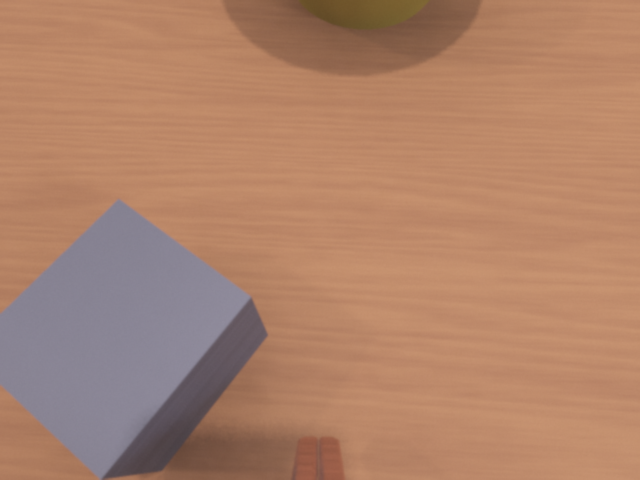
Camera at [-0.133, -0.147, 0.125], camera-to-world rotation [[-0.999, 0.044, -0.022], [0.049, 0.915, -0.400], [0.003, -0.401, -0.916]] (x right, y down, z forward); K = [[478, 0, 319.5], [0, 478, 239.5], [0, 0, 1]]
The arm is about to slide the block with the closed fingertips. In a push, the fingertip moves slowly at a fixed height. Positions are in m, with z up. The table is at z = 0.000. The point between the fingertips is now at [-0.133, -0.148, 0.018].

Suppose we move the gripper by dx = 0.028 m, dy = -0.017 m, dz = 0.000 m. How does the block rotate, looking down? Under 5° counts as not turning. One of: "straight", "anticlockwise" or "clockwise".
straight
